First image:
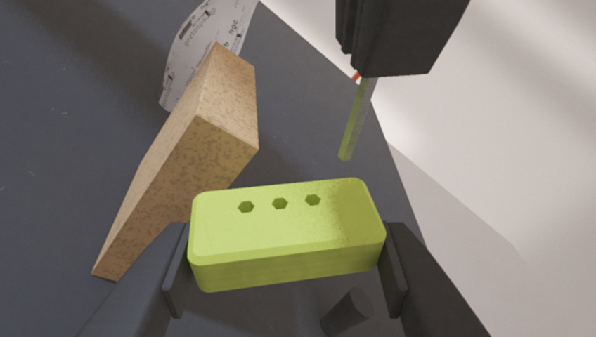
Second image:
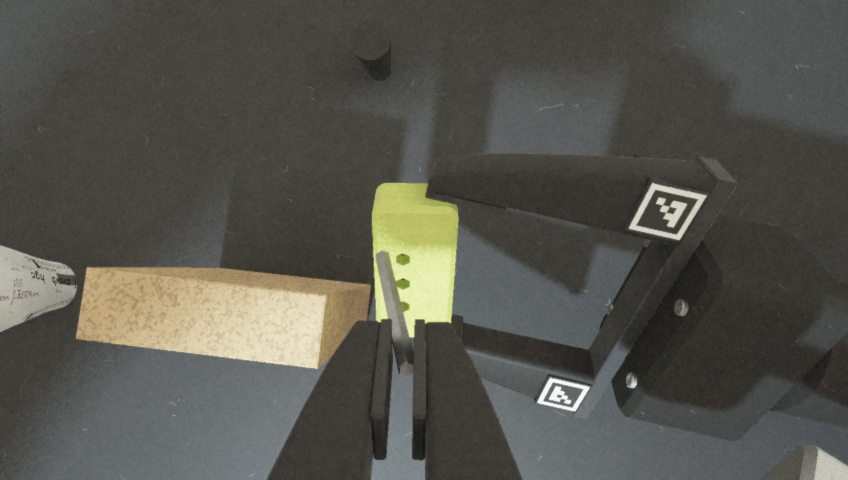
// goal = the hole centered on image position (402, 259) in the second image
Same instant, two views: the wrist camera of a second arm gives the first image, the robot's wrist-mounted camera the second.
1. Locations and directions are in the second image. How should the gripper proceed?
Tilt the gripped part's rear end 11 degrees left and 3 degrees away from the camera, pivoting on its leading end. Shift the gripped part 6.2 mm right and 9.5 mm away from the camera. Then push it straight in.
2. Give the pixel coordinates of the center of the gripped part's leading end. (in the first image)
(344, 156)
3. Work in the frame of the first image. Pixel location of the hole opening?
(312, 199)
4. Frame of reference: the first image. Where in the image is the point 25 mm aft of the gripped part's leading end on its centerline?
(366, 89)
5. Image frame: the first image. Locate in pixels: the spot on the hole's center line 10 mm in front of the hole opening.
(314, 175)
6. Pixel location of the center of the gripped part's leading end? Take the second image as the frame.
(382, 255)
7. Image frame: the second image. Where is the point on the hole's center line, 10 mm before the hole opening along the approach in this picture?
(401, 279)
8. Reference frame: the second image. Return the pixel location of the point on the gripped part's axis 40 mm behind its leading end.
(405, 360)
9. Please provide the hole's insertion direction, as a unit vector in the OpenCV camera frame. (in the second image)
[0.00, -0.56, 0.83]
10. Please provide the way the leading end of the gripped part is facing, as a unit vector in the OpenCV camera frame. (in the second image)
[-0.20, -0.52, 0.83]
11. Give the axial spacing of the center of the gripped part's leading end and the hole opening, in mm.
11.6 mm
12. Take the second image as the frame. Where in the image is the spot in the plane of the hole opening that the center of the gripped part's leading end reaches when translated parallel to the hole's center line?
(384, 233)
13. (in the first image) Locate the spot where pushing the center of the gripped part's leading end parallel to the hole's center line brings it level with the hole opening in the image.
(340, 183)
